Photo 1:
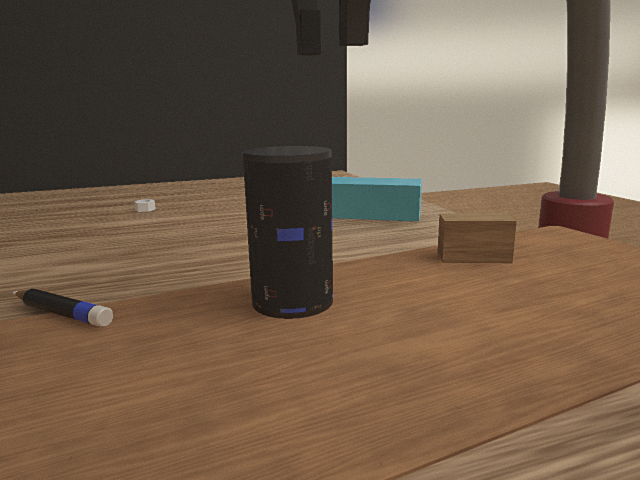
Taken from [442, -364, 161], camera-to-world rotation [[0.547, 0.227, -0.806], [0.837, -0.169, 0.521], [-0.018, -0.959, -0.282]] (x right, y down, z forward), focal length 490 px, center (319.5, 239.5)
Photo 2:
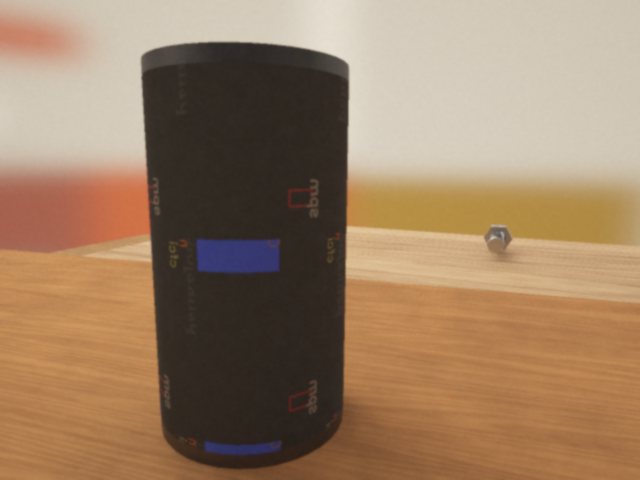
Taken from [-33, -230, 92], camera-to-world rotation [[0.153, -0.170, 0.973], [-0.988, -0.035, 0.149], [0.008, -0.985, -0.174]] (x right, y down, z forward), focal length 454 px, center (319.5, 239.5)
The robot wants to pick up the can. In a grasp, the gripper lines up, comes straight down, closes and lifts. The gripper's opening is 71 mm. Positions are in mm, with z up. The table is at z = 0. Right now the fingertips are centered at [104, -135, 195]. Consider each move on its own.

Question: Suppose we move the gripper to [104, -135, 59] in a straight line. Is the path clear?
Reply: Yes

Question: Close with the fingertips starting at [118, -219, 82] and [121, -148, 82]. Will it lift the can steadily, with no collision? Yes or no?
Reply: Yes
